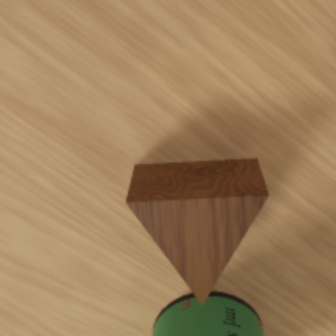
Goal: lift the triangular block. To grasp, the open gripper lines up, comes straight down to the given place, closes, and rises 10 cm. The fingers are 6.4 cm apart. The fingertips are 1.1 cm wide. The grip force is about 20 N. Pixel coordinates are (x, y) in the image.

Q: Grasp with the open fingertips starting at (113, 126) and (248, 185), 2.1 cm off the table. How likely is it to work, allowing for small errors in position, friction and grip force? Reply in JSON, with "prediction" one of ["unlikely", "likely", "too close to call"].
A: {"prediction": "unlikely"}
